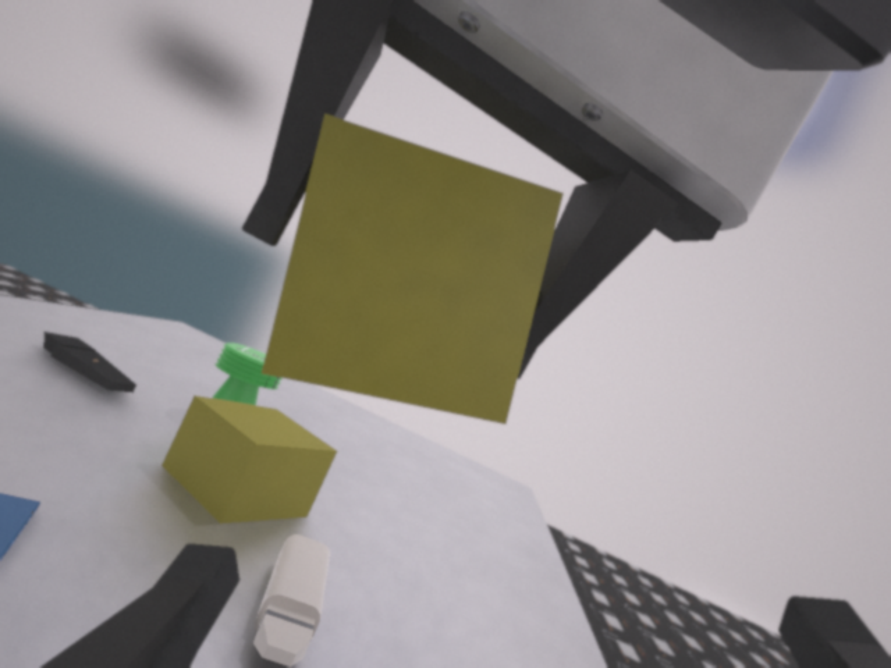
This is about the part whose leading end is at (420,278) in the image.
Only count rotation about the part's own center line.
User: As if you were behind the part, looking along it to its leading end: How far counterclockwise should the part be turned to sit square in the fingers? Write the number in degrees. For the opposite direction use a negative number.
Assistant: 14
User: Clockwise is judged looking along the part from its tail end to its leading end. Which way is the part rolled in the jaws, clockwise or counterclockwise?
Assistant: Clockwise
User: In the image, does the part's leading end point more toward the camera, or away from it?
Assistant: Toward
